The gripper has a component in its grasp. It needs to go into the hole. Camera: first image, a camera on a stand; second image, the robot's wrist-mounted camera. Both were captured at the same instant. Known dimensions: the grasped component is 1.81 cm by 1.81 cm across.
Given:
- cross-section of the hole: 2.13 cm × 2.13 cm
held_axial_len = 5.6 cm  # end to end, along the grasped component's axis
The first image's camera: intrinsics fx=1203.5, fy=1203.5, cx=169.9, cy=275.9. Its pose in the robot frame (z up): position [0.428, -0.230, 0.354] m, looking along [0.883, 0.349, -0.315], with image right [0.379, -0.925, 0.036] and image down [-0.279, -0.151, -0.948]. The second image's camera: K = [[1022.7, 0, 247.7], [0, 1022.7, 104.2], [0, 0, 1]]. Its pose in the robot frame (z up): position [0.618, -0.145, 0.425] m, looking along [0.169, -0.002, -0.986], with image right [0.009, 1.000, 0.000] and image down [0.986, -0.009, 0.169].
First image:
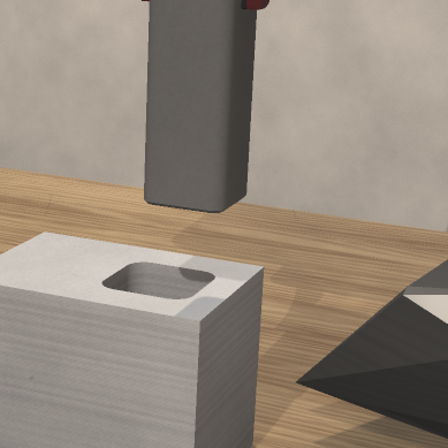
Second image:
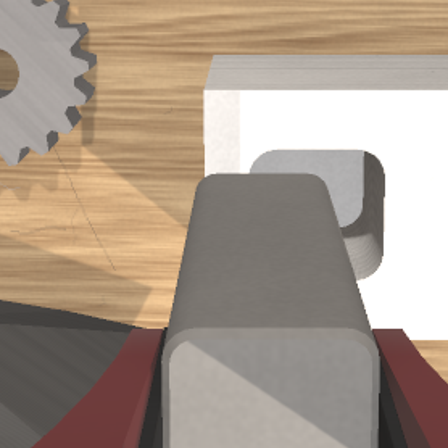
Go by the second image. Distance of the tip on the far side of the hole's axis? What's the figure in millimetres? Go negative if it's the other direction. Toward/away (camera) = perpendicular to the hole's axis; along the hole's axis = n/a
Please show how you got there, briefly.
The second image: tip at [261, 236], hole at [316, 215]
The first image: tip at [195, 199], hole at [159, 279]
Let g be the gap along the axis, d the offset away from the second image's camera, and s the offset to the right in the second image
s ≈ -8.4 mm
In the second image it looks 1.1 mm out along the axis: 0.28 g + 0.96 d + 0.09 s = 1.1
In the first image it looks 17.2 mm out along the axis: 0.95 g + 0.31 d + 0.08 s = 17.2
Solving: g = 20.1 mm, d = -3.9 mm
Final answer: -3.9
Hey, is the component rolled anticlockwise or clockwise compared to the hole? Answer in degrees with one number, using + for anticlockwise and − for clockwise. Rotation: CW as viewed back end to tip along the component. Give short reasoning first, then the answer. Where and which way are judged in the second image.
Across its tip, its midline runs from [200, 236] to [322, 236]
Matched to the hole, that would run from [200, 236] to [322, 236]
So it's rolled about 0°
Final answer: 0
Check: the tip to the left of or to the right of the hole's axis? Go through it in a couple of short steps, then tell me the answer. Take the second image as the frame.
Tip at [261, 236], hole at [316, 215]
Gap along the axis ≈ 20.2 mm
Pushed straight in, it lands at [260, 198]
Its miss has a component of 53.4 px to the left
Scale that way ≈ 6.37 px/mm
Offset = 53.4 / 6.37 = 8.4 mm
Final answer: Left
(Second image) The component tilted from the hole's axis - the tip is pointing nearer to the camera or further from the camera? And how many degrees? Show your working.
Tip at [261, 236]
50 mm back along its center line: [269, 400]
If it were straight, that would be at [269, 402]
The difference has a component of 1.6 px nearer to the camera
At about 10.51 px/mm, that's 1.6 / 10.51 = 0.2 mm
Its back end leans asin(0.2 / 50) = 0° that way
Final answer: 0°
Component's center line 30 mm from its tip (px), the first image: [201, 57]
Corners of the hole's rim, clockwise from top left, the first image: [94, 286], [135, 259], [221, 273], [185, 301]
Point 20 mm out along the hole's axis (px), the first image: [162, 192]
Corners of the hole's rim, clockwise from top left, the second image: [248, 149], [385, 149], [382, 280], [248, 280]
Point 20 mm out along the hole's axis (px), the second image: [326, 255]
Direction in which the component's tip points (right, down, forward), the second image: [0.00, -0.17, 0.99]
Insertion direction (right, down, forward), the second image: [0.00, -0.17, 0.99]
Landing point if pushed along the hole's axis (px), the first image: [191, 289]
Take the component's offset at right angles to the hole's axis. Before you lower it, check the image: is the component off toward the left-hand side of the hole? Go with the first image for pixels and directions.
No
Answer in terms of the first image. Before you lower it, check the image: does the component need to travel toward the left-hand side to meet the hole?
Yes
